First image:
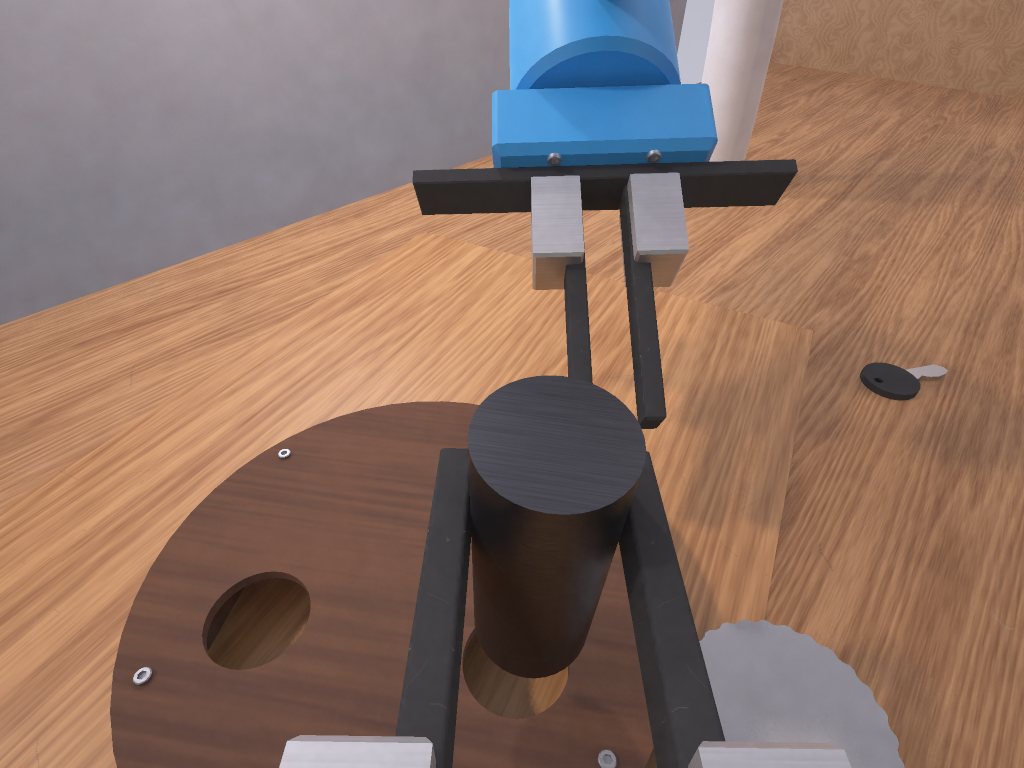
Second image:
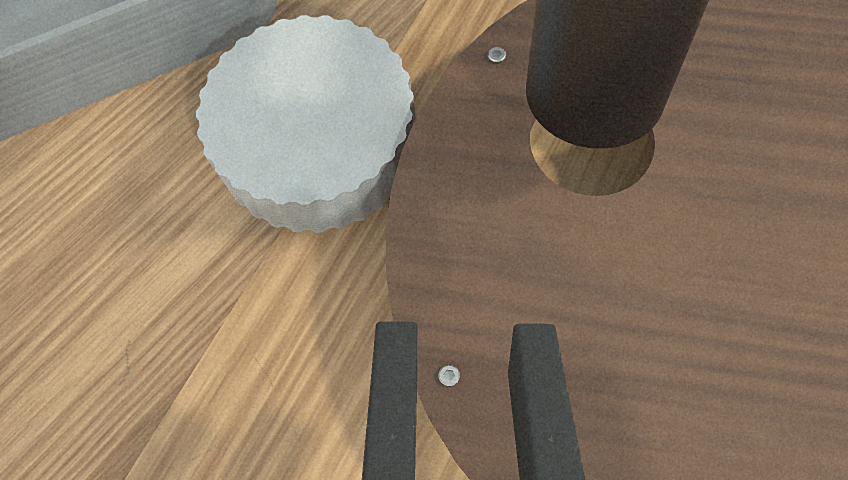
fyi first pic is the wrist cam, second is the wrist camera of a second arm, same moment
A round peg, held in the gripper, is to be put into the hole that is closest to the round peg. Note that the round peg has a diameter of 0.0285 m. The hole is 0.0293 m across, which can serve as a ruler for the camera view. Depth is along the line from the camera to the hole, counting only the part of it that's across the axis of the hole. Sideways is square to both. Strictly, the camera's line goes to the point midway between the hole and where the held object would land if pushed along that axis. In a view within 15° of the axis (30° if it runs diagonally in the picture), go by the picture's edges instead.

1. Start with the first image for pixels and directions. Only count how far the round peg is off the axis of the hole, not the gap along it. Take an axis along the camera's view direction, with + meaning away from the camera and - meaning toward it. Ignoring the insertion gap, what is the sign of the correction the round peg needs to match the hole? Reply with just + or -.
-

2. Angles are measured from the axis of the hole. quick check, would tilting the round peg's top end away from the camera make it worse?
no

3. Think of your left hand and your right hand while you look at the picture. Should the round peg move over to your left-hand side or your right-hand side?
It should move over to the left-hand side.

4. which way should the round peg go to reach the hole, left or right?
left

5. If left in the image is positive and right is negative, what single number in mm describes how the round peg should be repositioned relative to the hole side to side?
+3.3 mm
